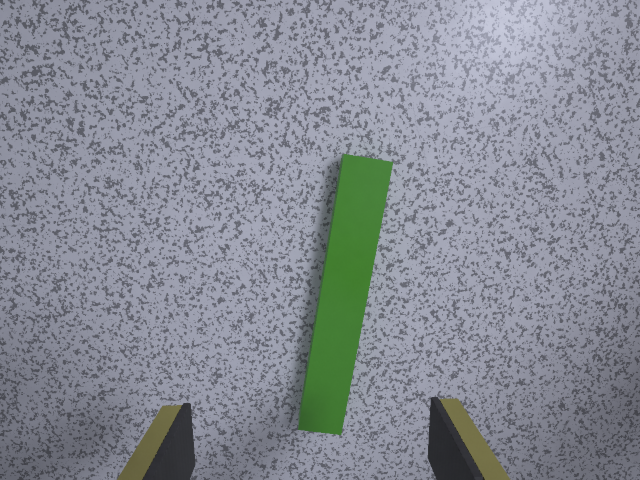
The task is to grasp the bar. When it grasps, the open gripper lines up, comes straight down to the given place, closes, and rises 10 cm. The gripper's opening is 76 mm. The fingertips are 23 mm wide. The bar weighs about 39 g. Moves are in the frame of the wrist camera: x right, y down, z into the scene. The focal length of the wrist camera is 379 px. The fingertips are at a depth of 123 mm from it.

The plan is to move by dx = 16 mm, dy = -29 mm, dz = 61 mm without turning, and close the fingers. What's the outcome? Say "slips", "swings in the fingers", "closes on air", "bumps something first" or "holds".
closes on air

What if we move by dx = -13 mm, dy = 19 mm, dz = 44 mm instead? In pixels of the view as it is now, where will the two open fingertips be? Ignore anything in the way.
(198, 425) and (371, 421)

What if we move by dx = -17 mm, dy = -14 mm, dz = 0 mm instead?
(139, 389) and (375, 383)

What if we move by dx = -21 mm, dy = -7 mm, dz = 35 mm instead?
(172, 372) and (355, 368)

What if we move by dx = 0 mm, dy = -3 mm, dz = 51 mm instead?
(231, 370) and (396, 366)
